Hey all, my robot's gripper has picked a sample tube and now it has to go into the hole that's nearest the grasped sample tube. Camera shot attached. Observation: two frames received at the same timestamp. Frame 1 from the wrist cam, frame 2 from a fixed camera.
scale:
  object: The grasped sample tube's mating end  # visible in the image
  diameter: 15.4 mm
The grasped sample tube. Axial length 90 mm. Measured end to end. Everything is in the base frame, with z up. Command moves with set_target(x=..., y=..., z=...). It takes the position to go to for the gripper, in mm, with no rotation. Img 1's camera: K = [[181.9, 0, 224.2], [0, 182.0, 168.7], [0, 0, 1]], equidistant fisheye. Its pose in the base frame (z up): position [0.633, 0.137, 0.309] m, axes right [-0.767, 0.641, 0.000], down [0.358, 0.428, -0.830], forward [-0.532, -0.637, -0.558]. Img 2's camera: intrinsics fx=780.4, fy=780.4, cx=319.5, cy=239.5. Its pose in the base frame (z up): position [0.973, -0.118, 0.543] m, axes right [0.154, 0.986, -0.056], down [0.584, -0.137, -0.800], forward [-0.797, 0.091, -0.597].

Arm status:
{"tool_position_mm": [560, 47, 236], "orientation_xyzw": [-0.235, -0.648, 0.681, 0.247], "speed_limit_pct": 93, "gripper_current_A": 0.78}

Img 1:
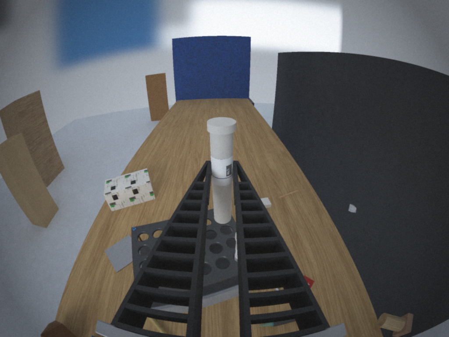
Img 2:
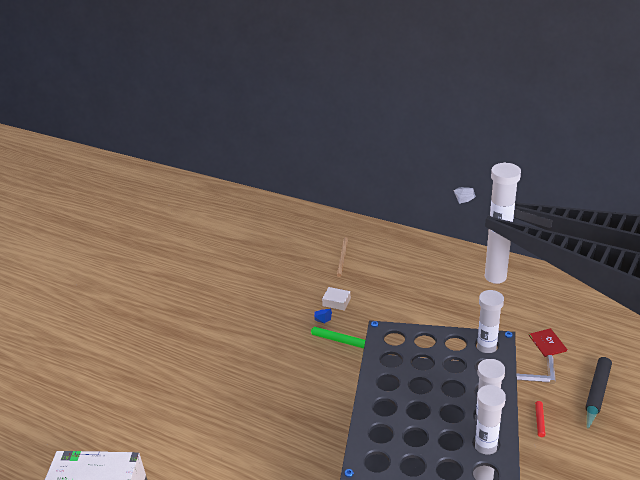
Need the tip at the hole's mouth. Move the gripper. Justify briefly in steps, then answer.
Now at [560, 47, 236]
Move by [1, 0, -90]
x: 560 + 1 = 561
y: 47 + 0 = 47
z: 236 - 90 = 146
=> set_target(x=561, y=47, z=146)
